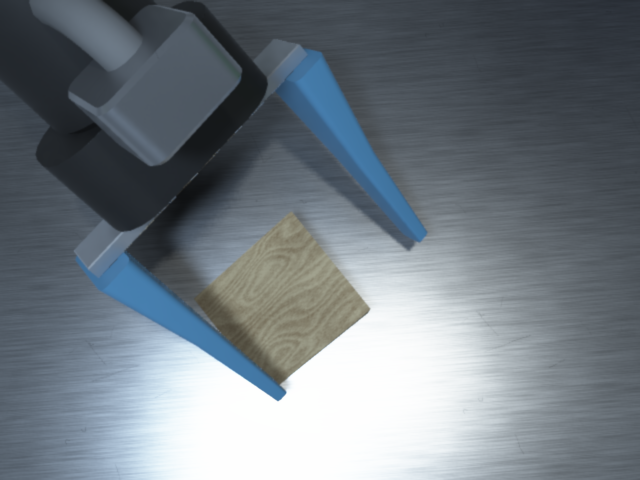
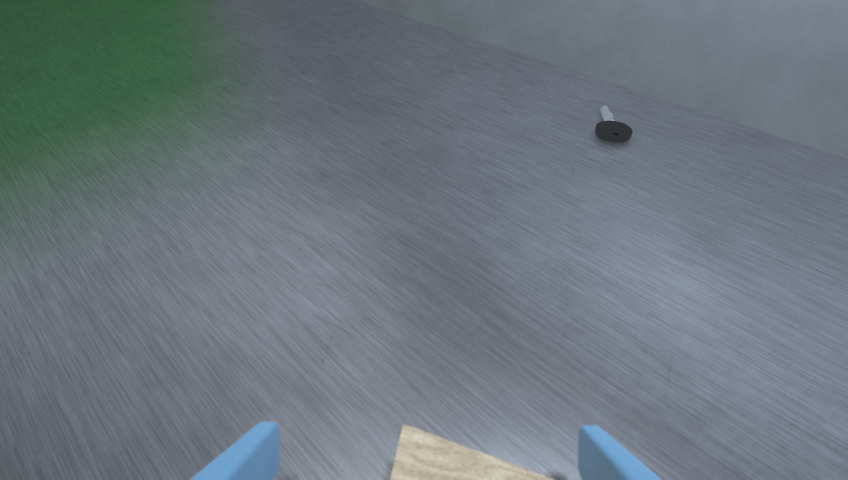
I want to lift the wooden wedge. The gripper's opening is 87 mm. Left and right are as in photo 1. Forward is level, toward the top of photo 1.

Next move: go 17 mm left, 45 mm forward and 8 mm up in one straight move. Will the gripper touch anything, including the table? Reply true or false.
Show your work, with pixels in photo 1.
Path of the gripper's tip: (347, 311) to (309, 208)
Height above the table: 25 mm to 33 mm
Nothing is in the way.
Answer: false
